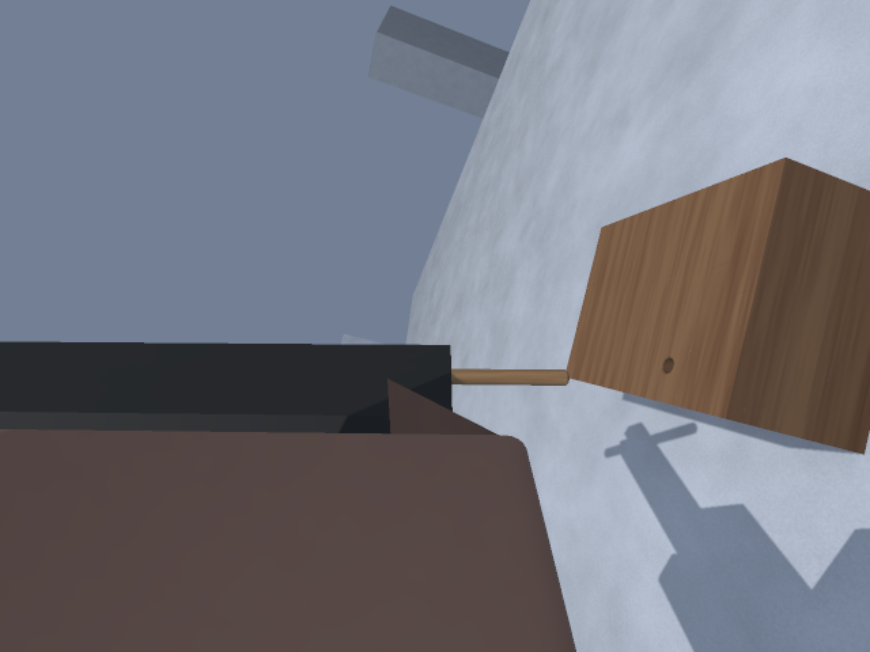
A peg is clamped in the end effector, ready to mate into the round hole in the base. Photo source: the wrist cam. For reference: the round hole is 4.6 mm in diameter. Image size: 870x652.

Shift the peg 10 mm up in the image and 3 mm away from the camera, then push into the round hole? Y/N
No. Tilt the peg's back end 15 degrees up in the image and 11 degrees towards the camera, pivoting on its leading end. Then make that move, and slide it straight in.
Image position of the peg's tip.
(567, 377)
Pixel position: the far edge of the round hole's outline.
(661, 364)
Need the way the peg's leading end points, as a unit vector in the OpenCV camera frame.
[1.00, 0.01, -0.02]
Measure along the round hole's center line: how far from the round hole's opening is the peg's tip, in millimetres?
30 mm
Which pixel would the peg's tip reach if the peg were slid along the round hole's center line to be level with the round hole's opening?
(664, 402)
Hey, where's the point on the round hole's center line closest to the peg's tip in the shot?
(572, 339)
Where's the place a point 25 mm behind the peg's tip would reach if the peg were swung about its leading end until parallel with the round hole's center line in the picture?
(481, 355)
